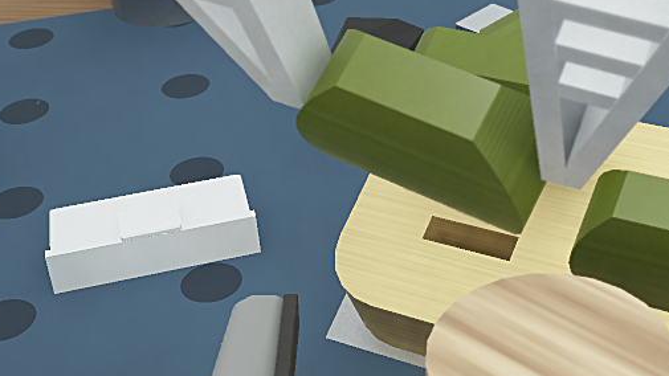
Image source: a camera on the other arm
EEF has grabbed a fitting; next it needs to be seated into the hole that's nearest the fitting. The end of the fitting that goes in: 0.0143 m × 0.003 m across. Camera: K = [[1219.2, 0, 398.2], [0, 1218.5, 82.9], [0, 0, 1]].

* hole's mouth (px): (470, 237)
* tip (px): (450, 199)
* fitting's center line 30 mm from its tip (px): (424, 110)
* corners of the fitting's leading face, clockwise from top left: (414, 174), (495, 208), (487, 225), (406, 190)
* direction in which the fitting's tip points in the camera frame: [0.15, 0.46, 0.87]
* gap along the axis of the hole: 26 mm
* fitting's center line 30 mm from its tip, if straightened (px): (404, 79)
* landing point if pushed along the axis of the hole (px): (482, 282)
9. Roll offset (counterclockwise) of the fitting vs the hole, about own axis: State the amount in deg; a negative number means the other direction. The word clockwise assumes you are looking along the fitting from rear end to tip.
-6
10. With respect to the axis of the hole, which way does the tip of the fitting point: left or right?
left
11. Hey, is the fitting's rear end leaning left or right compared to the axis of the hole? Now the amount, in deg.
right, 2°
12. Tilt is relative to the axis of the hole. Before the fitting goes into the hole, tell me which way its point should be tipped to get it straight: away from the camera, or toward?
Toward
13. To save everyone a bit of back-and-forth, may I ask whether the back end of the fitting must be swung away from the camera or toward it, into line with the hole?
Away
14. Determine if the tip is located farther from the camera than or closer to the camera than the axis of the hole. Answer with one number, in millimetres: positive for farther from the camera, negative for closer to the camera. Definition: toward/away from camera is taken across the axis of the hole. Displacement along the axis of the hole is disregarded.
-9
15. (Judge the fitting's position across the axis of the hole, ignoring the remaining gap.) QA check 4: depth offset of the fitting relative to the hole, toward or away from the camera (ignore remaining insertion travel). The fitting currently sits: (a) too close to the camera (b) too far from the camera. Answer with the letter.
a
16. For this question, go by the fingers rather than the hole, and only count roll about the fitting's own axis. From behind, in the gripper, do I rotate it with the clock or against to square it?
against
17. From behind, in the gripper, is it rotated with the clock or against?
with
